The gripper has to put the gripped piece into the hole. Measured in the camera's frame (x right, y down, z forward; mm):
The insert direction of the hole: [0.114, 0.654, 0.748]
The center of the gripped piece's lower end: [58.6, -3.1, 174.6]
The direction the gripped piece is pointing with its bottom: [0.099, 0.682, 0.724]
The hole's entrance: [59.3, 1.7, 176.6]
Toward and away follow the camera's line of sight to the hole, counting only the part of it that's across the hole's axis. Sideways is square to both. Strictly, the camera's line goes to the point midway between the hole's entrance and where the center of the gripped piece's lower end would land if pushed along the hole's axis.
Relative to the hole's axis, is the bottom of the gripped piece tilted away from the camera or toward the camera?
Toward
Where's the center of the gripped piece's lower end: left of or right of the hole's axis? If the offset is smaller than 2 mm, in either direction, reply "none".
none
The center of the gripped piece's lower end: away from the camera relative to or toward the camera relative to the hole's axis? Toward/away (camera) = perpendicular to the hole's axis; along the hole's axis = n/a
Away
